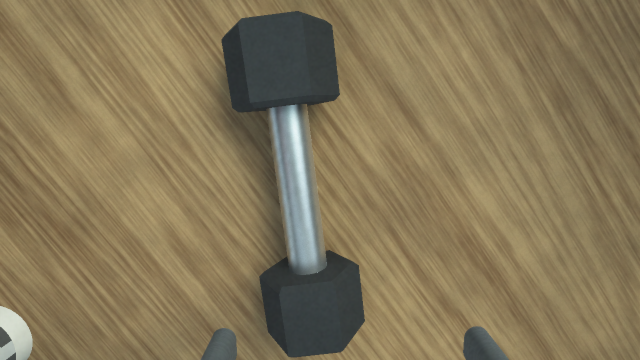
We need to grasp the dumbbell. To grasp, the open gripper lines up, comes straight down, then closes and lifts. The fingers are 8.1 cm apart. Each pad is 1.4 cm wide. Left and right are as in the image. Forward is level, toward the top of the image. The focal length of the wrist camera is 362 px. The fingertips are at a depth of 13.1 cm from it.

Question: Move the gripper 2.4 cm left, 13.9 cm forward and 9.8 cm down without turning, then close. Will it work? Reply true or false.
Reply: false
